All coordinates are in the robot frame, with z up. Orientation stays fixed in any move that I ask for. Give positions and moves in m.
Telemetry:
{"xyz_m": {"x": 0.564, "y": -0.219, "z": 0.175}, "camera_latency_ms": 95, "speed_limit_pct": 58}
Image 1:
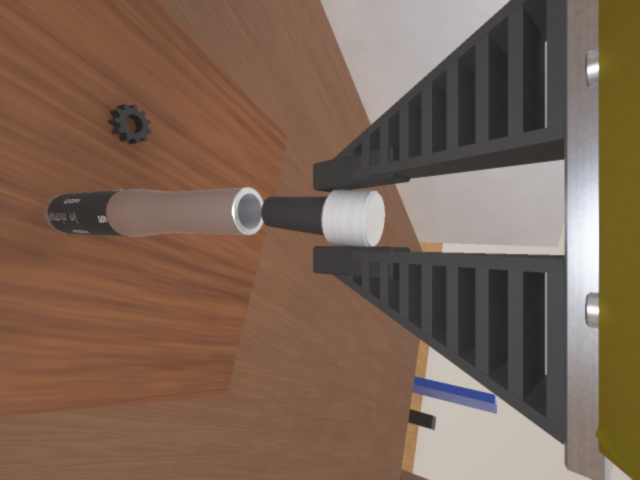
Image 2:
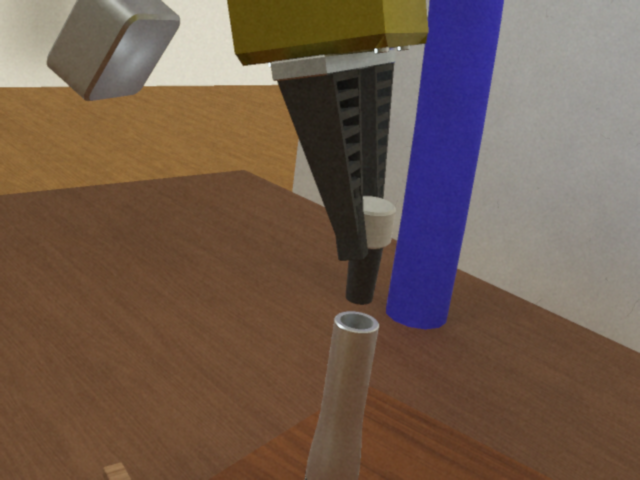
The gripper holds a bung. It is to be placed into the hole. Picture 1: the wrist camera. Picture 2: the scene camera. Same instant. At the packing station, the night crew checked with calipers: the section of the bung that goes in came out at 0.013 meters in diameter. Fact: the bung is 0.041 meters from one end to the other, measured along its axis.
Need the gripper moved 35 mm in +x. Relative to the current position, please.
{"x": 0.035, "y": 0.000, "z": 0.000}
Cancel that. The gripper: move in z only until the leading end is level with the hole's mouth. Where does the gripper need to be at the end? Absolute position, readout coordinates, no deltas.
{"x": 0.564, "y": -0.219, "z": 0.164}
